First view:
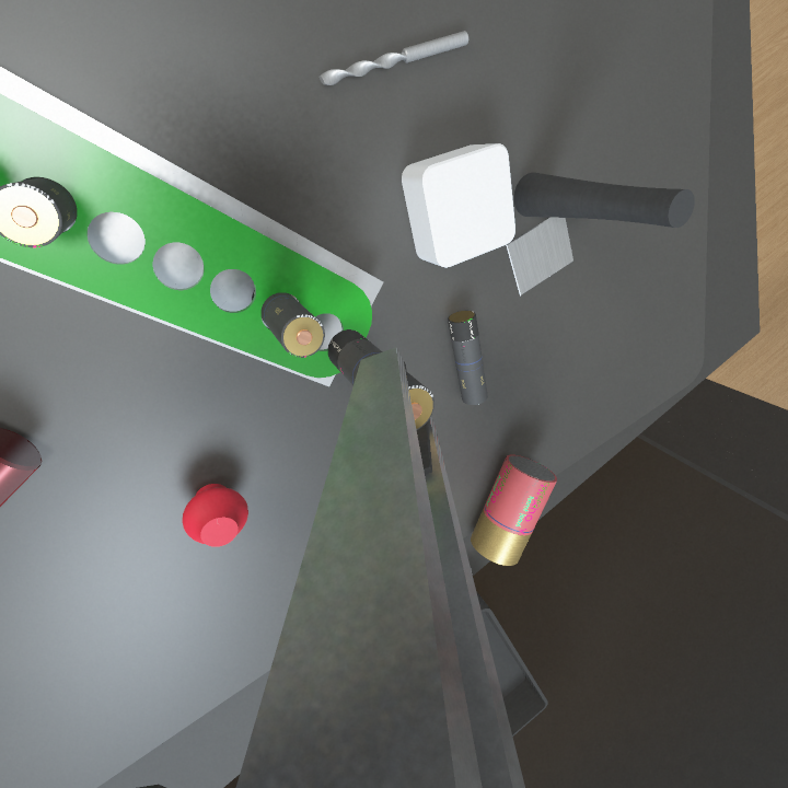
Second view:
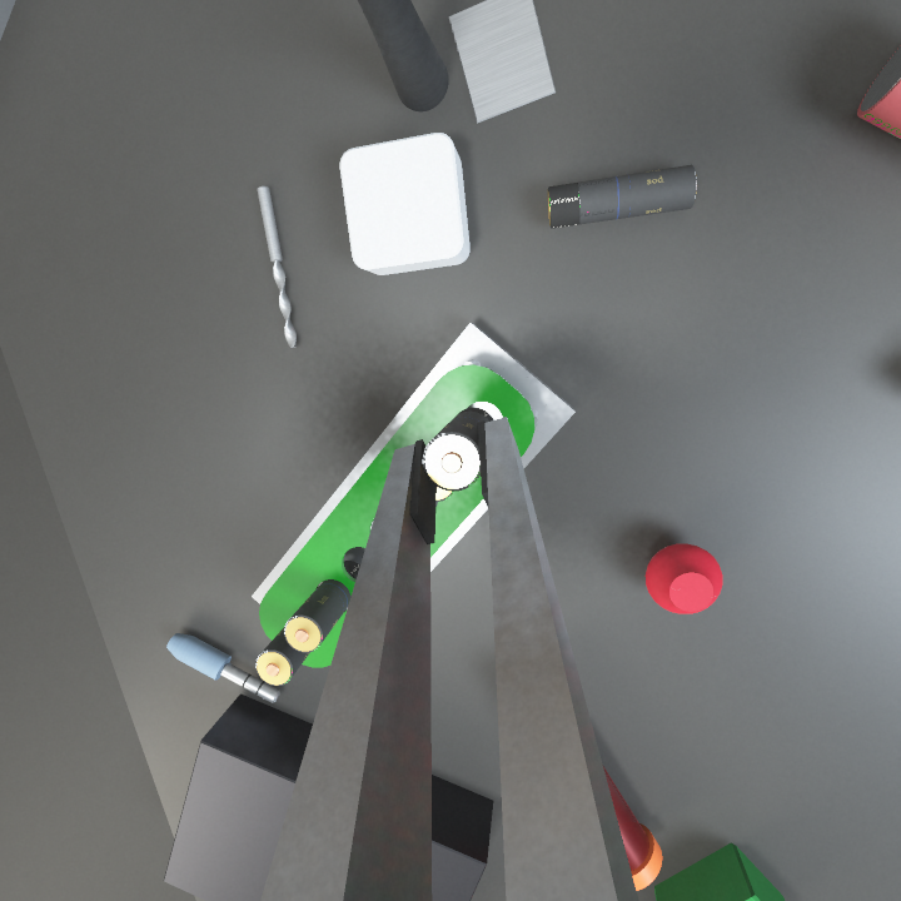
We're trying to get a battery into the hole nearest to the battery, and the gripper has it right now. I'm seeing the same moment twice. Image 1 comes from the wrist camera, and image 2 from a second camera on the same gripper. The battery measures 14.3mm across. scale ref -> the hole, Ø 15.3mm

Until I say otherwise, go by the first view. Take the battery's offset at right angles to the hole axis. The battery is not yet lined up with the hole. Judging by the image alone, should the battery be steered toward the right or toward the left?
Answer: Toward the left
